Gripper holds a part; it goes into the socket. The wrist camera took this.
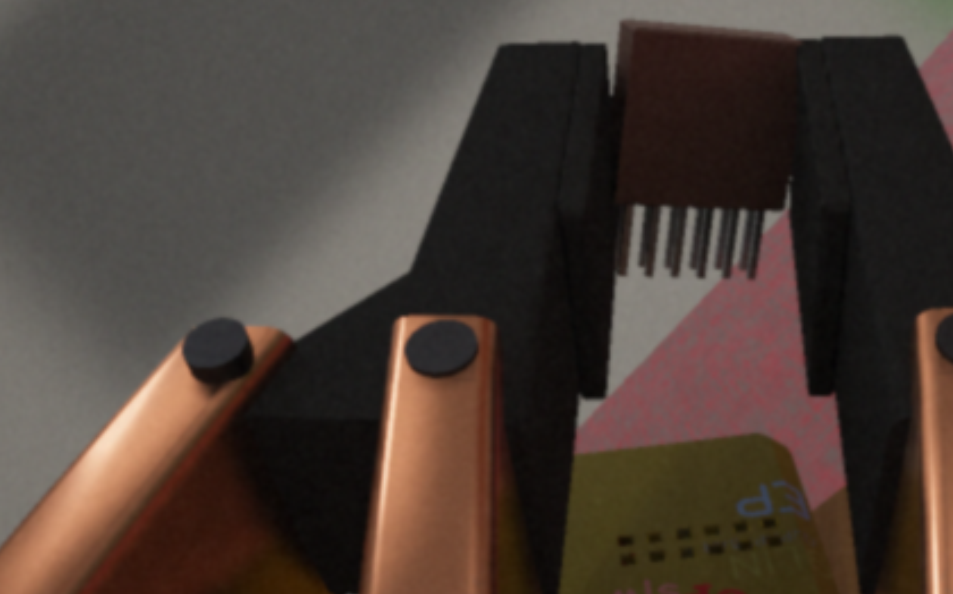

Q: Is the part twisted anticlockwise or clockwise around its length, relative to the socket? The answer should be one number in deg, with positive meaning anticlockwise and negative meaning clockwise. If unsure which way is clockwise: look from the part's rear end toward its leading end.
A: 7.6

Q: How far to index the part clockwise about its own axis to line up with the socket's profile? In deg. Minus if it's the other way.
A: 7.6

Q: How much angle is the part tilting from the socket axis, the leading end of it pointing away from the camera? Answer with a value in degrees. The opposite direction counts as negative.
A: -8.0

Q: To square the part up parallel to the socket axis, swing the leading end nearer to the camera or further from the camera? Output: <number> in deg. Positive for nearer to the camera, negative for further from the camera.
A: -8.0

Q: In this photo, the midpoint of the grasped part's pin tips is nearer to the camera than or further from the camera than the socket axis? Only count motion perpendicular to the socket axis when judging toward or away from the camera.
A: Further

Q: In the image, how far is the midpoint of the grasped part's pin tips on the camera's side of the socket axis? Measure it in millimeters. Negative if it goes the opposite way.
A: -21

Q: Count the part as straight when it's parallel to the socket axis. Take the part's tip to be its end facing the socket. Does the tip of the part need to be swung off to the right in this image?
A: Yes.

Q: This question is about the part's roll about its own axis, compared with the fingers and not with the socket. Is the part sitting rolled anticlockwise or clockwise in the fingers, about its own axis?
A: Anticlockwise

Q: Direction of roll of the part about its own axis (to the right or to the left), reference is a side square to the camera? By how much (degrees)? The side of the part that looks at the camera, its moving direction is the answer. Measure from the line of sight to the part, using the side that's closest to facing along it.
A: Right, 17.2 deg

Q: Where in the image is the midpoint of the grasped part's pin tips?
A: [684, 272]

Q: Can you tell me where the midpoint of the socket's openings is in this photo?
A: [700, 541]

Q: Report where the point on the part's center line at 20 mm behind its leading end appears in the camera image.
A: [709, 65]

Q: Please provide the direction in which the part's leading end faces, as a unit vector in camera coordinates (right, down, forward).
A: [-0.11, 0.96, 0.27]

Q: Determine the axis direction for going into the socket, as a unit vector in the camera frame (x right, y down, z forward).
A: [0.08, 0.91, 0.40]

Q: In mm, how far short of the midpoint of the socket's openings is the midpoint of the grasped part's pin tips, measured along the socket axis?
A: 15 mm

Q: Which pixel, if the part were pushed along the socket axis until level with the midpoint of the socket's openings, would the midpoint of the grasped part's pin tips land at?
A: [693, 405]

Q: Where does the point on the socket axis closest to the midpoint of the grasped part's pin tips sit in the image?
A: [690, 394]
